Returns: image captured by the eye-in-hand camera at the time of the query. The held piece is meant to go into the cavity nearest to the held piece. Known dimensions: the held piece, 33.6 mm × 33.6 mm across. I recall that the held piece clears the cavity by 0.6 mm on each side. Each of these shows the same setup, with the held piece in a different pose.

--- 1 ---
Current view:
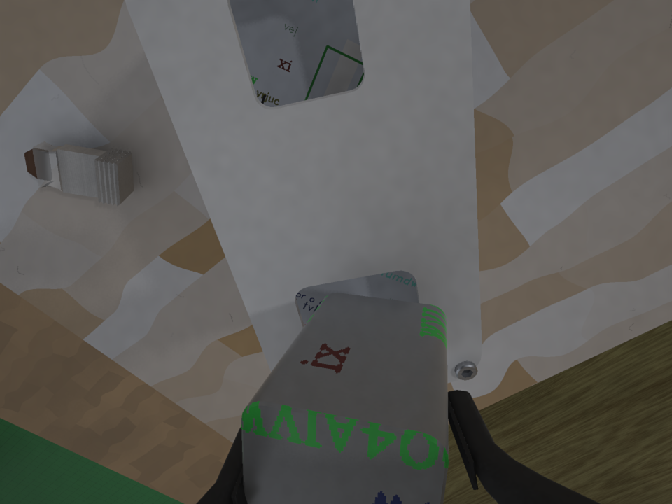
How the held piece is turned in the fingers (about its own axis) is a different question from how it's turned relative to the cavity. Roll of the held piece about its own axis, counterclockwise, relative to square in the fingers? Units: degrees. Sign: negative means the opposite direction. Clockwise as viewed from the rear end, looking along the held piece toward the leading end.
-14
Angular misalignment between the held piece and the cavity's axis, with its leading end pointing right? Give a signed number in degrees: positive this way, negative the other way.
13
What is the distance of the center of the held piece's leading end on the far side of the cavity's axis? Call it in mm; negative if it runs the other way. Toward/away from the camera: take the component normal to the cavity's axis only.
2
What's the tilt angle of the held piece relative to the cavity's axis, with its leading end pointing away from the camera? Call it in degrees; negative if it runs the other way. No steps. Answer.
17
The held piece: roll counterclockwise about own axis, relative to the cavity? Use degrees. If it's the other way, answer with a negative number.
-12
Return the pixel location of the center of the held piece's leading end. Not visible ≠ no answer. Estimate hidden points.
(379, 354)
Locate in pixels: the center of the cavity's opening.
(362, 326)

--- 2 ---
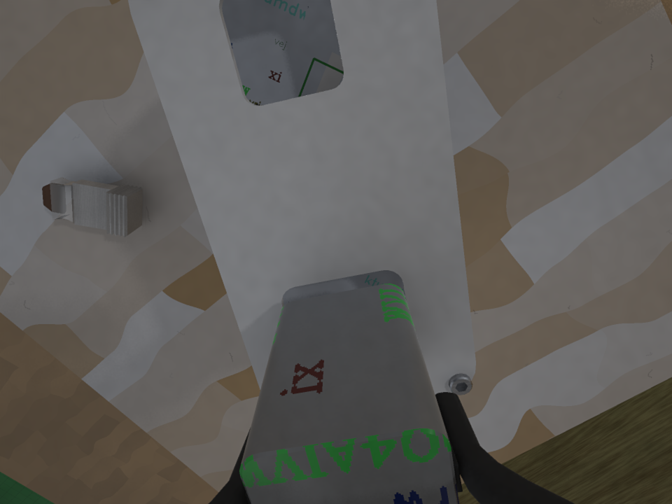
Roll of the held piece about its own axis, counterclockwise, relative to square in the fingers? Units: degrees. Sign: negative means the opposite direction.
0
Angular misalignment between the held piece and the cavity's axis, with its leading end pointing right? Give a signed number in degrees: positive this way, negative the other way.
0
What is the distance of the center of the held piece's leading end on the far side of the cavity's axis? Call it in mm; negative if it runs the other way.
0
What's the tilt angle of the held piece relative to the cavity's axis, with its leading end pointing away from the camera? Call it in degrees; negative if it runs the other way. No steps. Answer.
0
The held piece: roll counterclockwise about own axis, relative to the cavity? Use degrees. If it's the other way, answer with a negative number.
0
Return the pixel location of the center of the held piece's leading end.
(351, 344)
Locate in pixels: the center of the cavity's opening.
(350, 331)

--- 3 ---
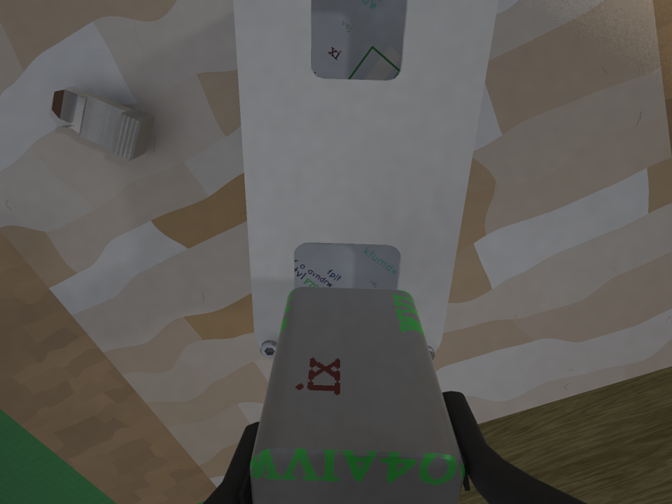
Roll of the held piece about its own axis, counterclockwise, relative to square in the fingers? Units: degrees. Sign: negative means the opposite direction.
-14
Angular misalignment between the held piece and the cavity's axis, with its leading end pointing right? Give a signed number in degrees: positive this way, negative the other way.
0
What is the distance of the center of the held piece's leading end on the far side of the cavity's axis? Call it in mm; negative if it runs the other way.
0
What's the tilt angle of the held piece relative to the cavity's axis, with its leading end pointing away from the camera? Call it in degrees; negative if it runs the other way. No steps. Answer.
0
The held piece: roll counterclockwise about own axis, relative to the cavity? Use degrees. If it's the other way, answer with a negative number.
0
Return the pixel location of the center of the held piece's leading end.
(348, 340)
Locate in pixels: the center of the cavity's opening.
(345, 291)

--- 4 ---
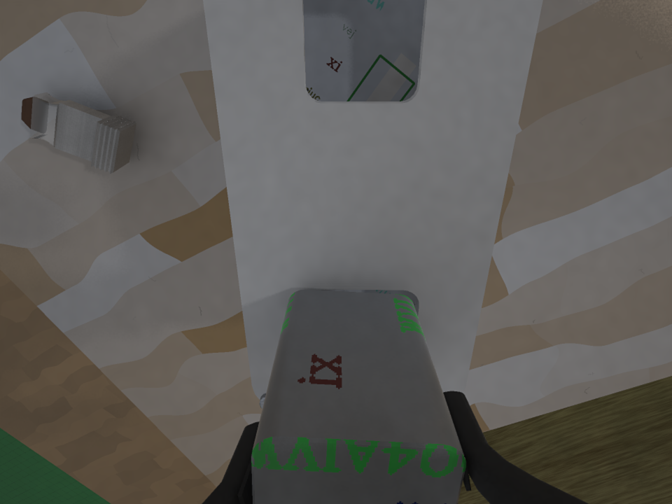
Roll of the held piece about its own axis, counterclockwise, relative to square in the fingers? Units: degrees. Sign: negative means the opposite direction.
-15
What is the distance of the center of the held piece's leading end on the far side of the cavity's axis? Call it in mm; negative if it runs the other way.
-2
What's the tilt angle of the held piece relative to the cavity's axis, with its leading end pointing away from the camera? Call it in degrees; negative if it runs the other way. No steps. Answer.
6
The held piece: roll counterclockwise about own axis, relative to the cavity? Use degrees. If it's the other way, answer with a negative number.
-3
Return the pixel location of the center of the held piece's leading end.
(348, 345)
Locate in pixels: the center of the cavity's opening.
(354, 340)
